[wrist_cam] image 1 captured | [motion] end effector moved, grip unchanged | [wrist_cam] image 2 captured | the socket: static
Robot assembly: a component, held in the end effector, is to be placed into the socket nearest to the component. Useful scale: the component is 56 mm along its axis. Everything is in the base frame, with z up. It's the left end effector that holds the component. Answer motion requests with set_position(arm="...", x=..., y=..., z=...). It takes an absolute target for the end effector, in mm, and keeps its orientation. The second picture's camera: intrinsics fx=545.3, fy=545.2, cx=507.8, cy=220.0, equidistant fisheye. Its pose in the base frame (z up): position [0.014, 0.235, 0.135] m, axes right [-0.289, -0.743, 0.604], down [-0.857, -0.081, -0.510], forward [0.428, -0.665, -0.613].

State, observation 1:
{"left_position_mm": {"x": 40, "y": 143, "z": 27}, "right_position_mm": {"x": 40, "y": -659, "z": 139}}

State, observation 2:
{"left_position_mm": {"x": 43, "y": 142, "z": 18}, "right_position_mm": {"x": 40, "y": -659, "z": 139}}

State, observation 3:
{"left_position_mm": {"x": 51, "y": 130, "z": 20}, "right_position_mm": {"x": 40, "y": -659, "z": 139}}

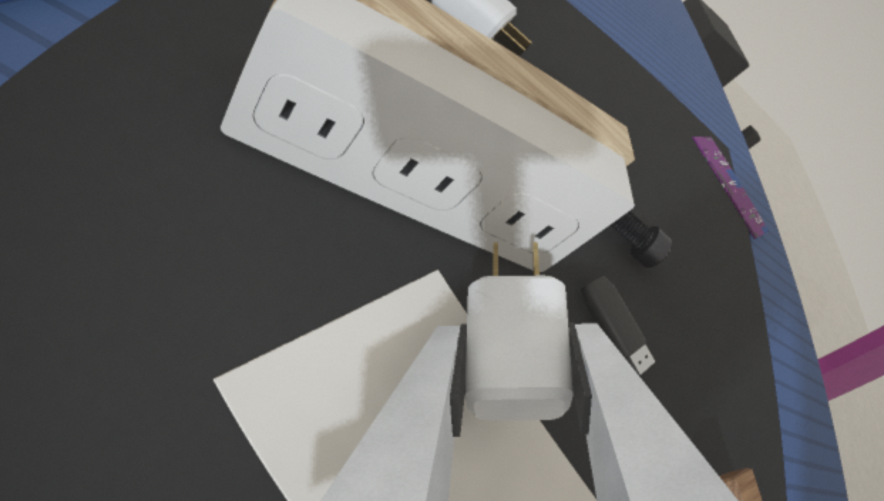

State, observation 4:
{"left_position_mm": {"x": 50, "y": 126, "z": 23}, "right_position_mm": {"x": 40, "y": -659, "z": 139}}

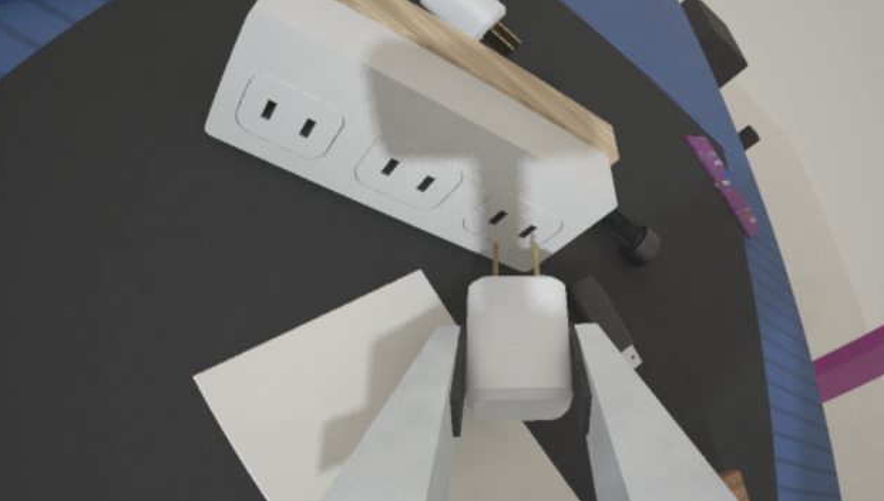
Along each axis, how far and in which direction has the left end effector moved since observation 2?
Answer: {"x": 7, "y": -16, "z": 5}

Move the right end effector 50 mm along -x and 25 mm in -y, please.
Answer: set_position(arm="right", x=-10, y=-684, z=139)

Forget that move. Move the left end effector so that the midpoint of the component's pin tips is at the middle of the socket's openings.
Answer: set_position(arm="left", x=59, y=122, z=22)
